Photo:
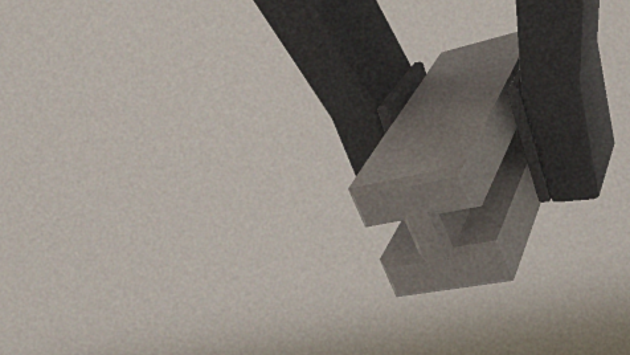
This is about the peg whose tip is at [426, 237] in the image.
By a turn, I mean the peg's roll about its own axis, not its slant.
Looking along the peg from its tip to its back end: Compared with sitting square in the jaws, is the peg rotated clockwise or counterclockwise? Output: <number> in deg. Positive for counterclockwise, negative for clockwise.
6
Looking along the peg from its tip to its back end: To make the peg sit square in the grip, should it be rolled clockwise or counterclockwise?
Clockwise
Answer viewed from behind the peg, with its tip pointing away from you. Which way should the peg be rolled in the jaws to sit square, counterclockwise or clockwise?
Counterclockwise
